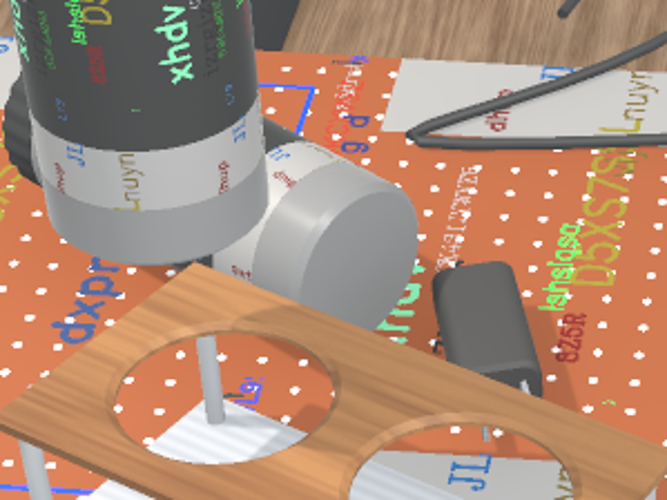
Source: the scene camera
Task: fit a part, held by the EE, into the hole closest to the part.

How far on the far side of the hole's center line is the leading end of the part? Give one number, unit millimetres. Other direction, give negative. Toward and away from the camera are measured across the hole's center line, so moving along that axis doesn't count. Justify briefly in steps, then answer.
Leading end at [160, 208], hole at [224, 389]
Gap along the axis ≈ 42.9 mm
Pushed straight in, it lands at [181, 355]
Its miss has a component of 38.7 px farther from the camera
Scale that way ≈ 2.53 px/mm
Offset = 38.7 / 2.53 = 15.3 mm
Answer: +15.3

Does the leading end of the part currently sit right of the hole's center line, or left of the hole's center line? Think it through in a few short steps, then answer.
Leading end at [160, 208], hole at [224, 389]
Gap along the axis ≈ 42.9 mm
Pushed straight in, it lands at [181, 355]
Its miss has a component of 38.1 px left
Scale that way ≈ 4.23 px/mm
Offset = 38.1 / 4.23 = 9.0 mm
Answer: Left

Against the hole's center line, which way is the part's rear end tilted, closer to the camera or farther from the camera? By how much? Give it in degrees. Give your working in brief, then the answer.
If it were straight, the part would be seen about 57° from end-on
It's seen about 57° from end-on
Its rear end leans 57 - 57 = 0°
Answer: 0°

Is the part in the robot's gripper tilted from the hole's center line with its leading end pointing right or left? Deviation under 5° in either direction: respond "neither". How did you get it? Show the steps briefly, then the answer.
Leading end at [160, 208]
30 mm back along its center line: [144, 94]
If it were straight, that would be at [144, 94]
The difference has a component of 0.0 px left
At about 4.63 px/mm, that's 0.0 / 4.63 = 0.0 mm
Its rear end leans asin(0.0 / 30) = 0° that way
Answer: neither

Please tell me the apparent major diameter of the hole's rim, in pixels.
219

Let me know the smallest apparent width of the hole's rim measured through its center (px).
132

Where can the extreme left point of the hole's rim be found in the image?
[114, 402]

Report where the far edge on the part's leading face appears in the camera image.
[154, 155]

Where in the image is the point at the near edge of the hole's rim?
[234, 458]

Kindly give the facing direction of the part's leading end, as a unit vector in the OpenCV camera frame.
[-0.05, 0.74, 0.67]
